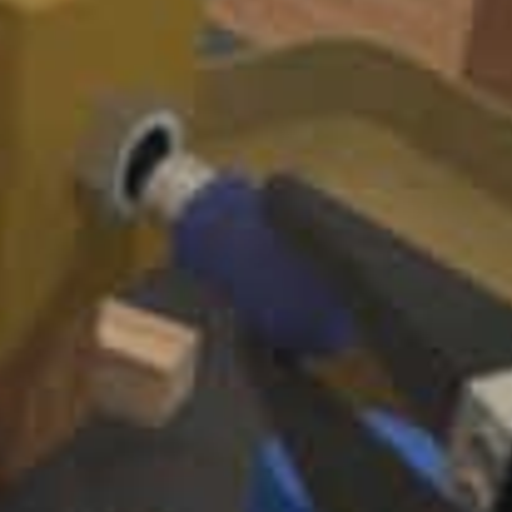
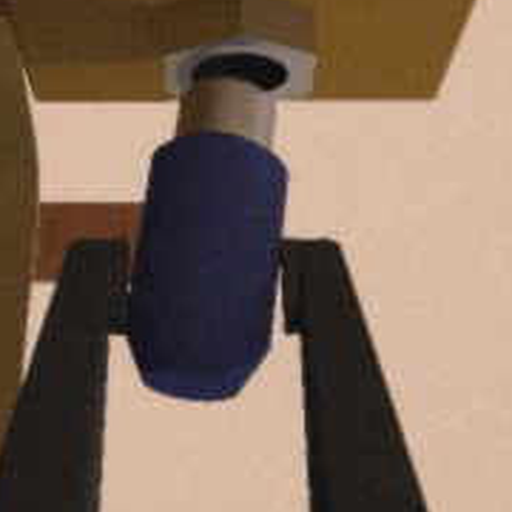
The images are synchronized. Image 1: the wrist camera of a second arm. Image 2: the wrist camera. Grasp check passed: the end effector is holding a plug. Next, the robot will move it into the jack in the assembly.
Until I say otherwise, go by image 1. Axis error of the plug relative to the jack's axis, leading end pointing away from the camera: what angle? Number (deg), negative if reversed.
2
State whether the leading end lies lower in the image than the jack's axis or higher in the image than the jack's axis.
Lower
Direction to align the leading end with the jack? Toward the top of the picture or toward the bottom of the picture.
Up
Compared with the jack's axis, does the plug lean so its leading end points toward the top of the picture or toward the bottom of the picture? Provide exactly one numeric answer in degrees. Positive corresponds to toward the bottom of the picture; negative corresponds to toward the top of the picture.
-10
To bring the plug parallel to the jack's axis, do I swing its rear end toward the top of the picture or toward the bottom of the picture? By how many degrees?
10° up
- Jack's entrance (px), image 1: (147, 163)
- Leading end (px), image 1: (158, 181)
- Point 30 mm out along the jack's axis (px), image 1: (274, 223)
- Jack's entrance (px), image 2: (239, 75)
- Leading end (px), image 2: (229, 94)
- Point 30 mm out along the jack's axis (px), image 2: (242, 251)
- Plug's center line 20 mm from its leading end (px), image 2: (214, 204)
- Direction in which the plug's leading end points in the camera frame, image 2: [0.13, -0.84, 0.52]
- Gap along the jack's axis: 4.1 mm
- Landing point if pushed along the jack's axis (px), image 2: (229, 71)
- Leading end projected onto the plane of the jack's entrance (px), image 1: (141, 173)
